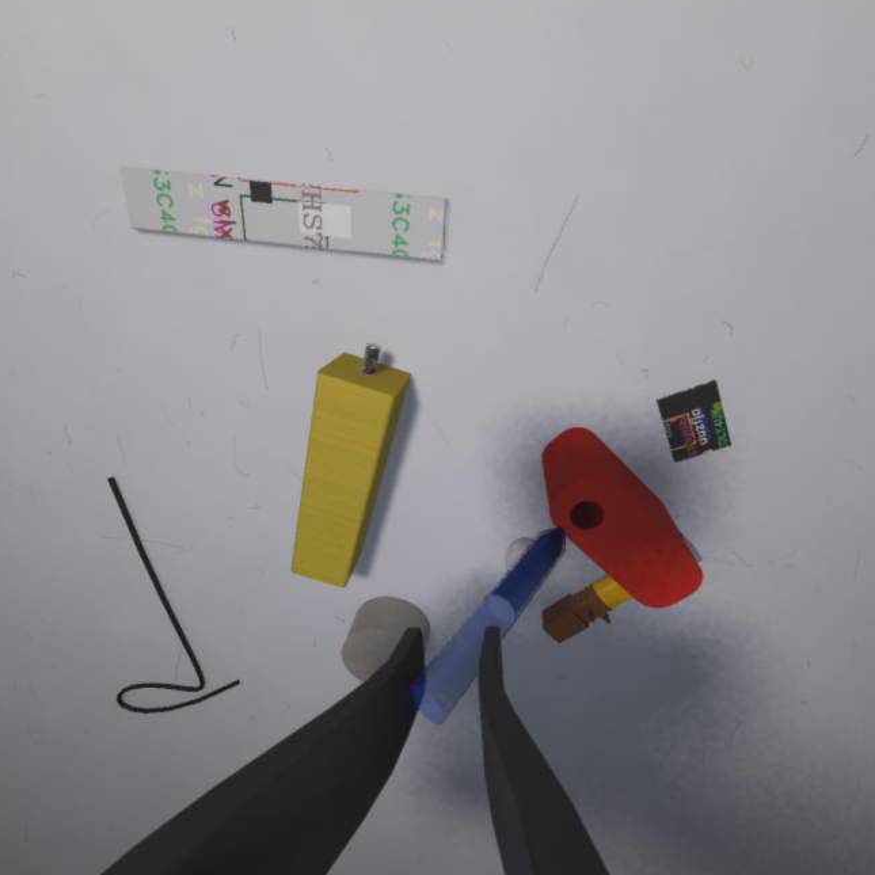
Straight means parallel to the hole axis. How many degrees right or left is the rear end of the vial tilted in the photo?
29° left.
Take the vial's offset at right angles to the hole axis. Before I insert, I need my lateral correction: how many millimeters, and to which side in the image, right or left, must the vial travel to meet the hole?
9.9 mm, right
